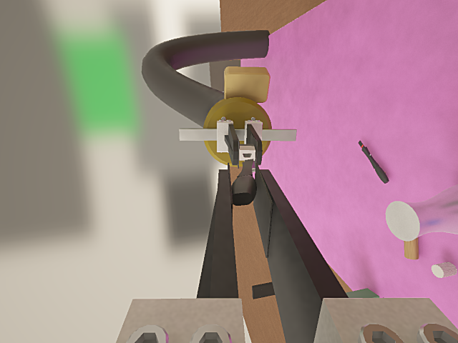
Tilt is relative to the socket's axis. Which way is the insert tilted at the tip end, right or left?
Right

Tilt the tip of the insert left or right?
Left

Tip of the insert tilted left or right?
Right

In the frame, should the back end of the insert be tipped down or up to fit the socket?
down

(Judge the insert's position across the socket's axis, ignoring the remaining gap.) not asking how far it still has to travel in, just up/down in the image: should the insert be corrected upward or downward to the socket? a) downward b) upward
a

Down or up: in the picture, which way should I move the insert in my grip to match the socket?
down
